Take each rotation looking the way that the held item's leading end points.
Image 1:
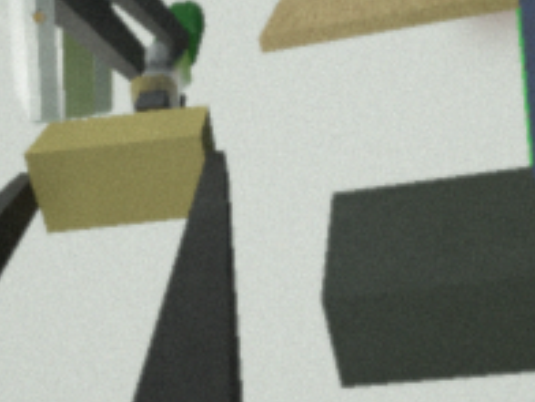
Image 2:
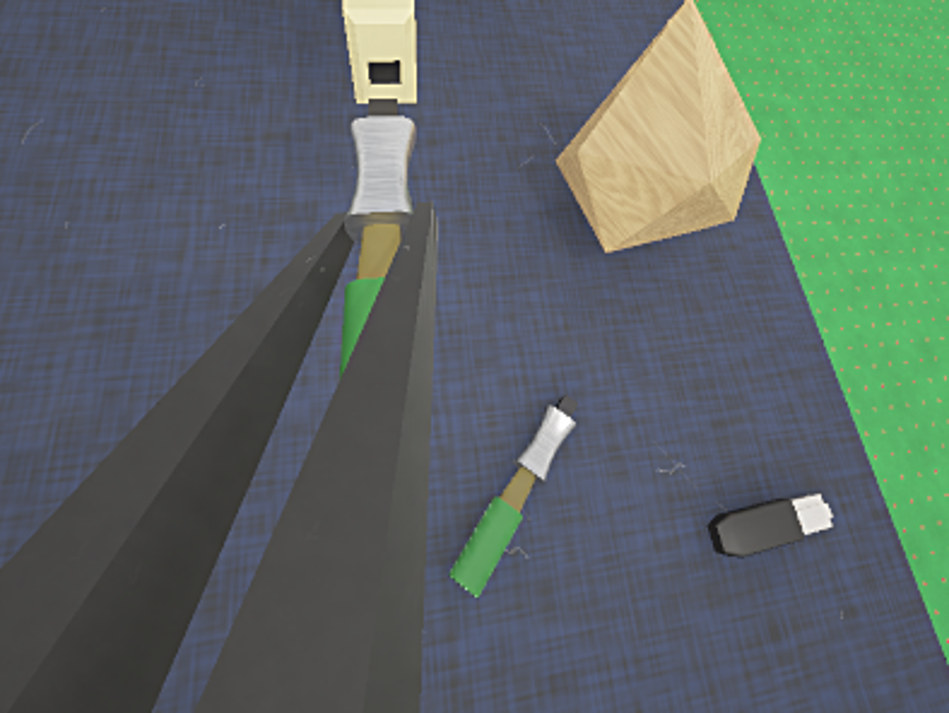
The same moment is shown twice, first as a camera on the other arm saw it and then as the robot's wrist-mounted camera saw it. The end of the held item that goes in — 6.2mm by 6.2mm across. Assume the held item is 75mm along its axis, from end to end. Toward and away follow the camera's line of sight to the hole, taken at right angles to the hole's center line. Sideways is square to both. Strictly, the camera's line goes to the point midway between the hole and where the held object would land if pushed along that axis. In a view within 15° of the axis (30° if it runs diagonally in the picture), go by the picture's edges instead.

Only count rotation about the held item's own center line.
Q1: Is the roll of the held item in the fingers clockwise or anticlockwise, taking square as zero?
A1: clockwise
